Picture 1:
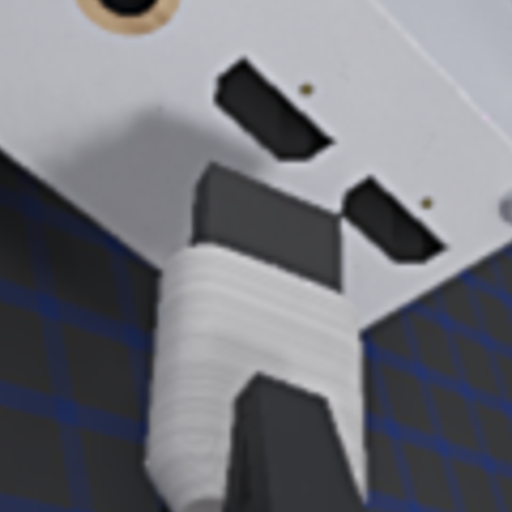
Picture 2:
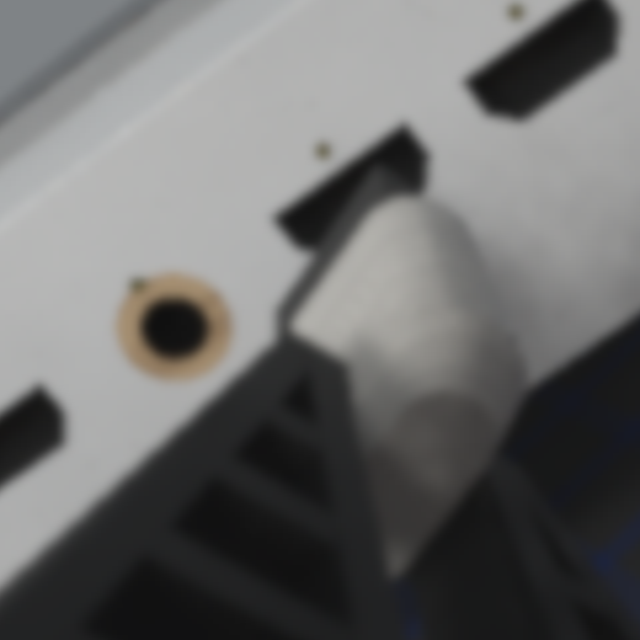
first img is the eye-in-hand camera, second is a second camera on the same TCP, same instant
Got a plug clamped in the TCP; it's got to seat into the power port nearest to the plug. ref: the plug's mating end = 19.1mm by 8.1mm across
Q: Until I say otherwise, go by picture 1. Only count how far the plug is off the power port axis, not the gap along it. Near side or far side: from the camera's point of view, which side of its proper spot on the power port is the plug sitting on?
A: Near side
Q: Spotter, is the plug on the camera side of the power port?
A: Yes
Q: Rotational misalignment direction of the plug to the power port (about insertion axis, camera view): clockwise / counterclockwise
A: counterclockwise
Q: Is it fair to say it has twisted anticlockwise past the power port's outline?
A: Yes
